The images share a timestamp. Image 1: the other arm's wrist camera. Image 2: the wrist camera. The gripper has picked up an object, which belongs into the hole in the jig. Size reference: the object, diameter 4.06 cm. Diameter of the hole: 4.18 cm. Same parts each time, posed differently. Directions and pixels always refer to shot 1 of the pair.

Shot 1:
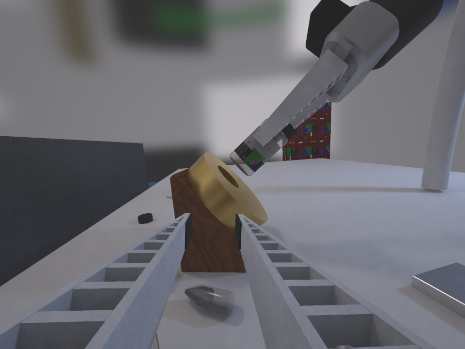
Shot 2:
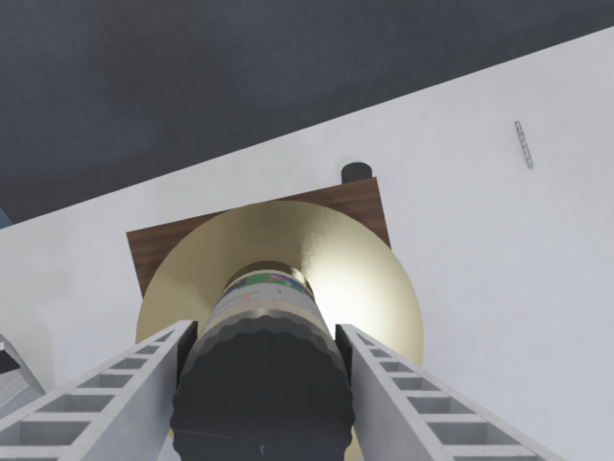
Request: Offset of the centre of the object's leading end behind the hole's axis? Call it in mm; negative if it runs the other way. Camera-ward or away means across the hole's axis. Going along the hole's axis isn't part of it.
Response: -0.2

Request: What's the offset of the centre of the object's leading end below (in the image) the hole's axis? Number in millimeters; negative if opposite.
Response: 0.0

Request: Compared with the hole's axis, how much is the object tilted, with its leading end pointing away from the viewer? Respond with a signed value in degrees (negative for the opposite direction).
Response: -0.1

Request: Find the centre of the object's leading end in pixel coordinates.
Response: (239, 166)

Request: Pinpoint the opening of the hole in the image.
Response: (228, 176)

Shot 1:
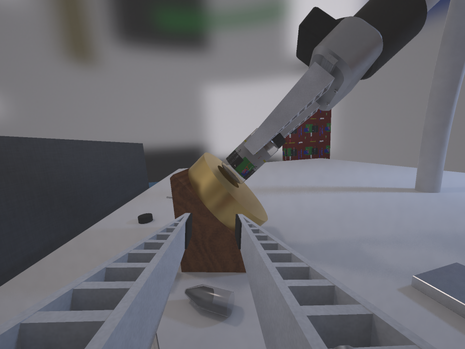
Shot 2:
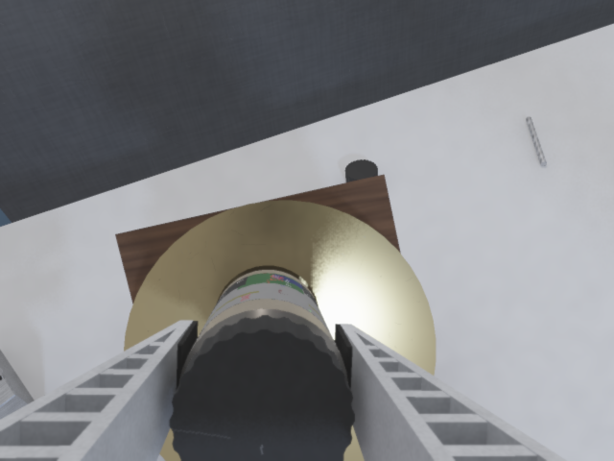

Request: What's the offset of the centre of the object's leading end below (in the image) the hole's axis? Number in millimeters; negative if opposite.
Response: 0.0

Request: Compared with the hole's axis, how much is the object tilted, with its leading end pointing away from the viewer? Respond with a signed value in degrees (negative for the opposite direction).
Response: -0.3

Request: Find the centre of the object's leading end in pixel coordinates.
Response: (231, 173)

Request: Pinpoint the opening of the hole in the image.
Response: (228, 176)

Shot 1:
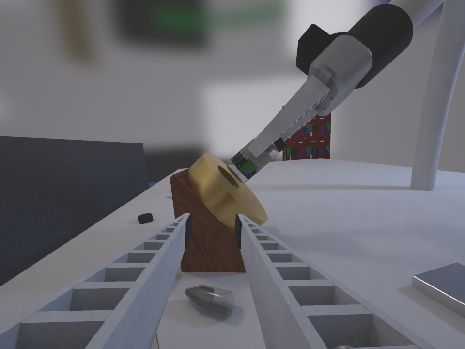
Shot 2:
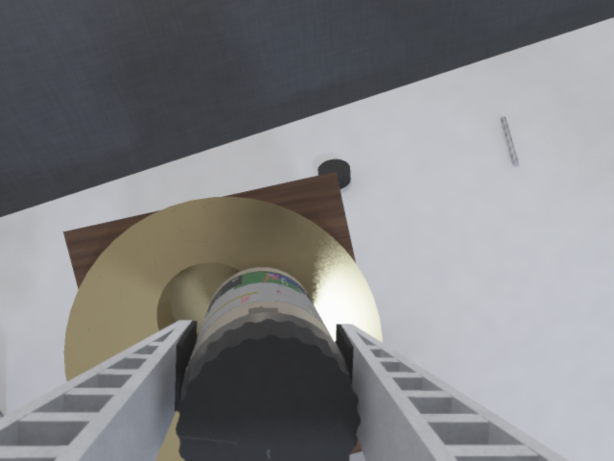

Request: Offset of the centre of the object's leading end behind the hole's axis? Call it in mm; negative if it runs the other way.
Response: +19.6

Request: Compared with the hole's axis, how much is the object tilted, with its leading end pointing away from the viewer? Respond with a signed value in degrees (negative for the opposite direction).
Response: -2.4

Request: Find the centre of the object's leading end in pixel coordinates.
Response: (234, 173)

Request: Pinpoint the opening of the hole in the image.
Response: (228, 176)

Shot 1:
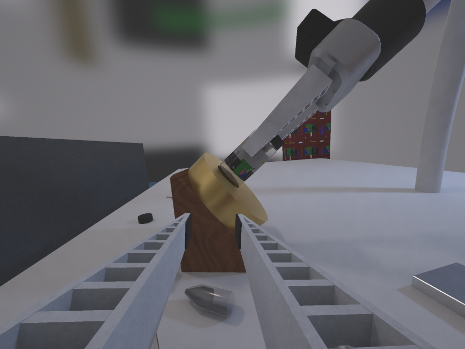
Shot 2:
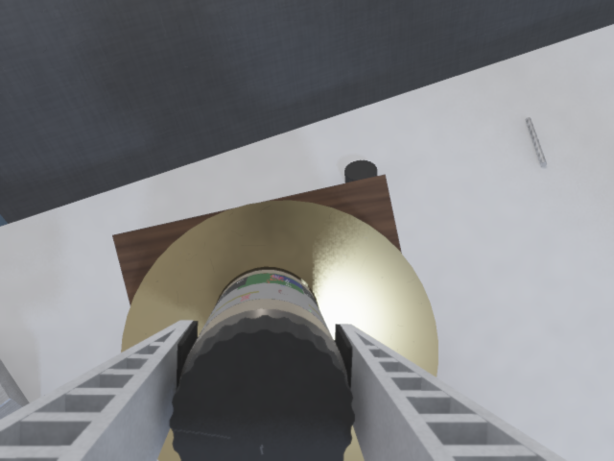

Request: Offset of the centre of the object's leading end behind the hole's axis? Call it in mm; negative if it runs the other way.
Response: 0.0

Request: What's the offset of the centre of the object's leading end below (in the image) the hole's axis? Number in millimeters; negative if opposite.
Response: 0.0

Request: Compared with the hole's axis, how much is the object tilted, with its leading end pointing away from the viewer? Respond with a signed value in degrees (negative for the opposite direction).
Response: 0.0

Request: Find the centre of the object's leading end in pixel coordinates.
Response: (229, 175)

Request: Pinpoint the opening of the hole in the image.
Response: (228, 176)

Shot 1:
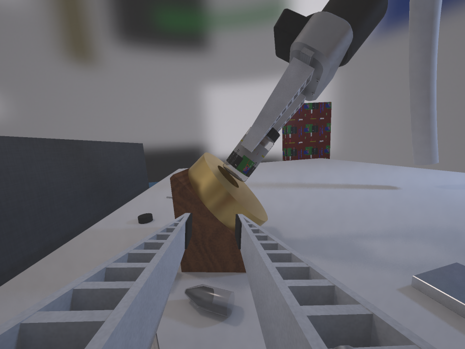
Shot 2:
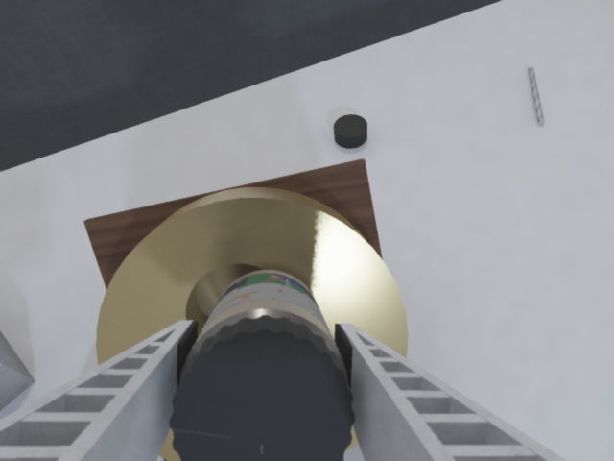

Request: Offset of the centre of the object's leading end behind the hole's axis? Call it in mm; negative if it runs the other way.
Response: +10.8

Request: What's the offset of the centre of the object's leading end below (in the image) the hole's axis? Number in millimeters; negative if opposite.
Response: +2.5

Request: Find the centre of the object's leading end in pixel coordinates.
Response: (233, 174)

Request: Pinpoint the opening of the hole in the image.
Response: (228, 176)

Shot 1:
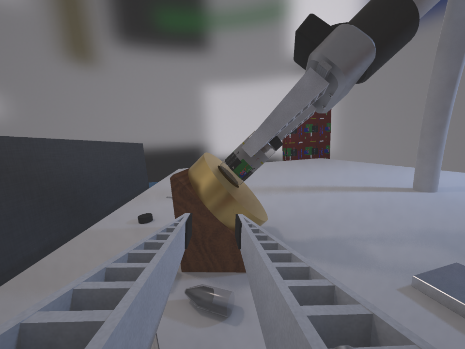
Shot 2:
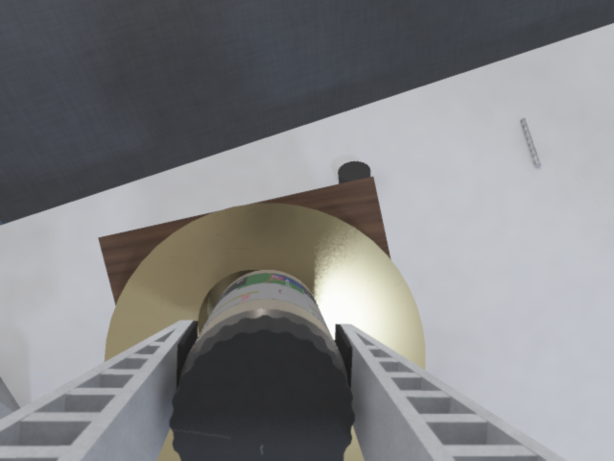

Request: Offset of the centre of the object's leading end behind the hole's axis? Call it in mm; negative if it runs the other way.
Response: +5.8

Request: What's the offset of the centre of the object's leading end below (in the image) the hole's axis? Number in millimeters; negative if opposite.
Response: -0.1

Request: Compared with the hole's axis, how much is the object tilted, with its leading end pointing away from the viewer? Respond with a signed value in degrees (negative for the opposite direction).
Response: 0.0

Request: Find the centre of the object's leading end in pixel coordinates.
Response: (229, 175)

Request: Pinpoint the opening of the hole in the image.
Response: (228, 176)
